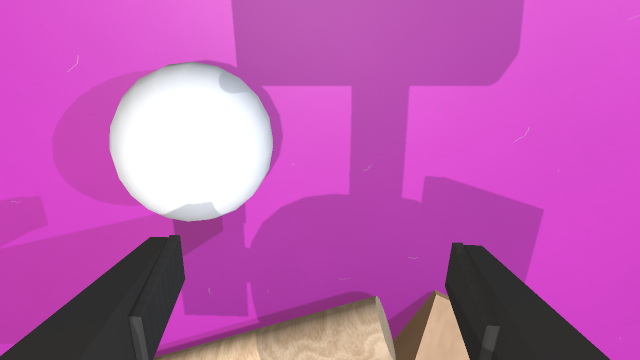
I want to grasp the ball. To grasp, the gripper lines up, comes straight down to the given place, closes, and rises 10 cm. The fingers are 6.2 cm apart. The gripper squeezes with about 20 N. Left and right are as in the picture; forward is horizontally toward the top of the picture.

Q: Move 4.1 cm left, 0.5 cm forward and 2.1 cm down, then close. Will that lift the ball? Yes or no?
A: No

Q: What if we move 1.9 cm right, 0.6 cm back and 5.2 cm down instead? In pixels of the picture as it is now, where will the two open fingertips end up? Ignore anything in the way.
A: (282, 180) and (468, 185)

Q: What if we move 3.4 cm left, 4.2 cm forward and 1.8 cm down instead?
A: (33, 57) and (303, 65)

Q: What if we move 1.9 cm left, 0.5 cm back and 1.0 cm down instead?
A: (122, 249) and (362, 255)

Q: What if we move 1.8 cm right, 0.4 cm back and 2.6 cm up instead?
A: (247, 351) and (571, 359)

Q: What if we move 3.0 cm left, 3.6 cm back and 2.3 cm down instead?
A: (119, 309) and (320, 314)

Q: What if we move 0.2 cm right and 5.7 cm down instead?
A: (233, 157) and (417, 162)

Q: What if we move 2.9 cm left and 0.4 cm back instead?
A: (64, 269) and (325, 276)
